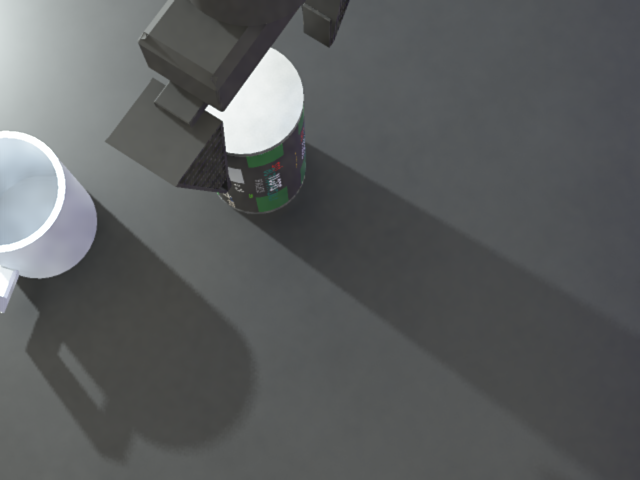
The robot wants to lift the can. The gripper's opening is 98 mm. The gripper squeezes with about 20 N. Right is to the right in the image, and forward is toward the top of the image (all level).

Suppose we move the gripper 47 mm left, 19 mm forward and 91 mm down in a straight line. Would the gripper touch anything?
No.
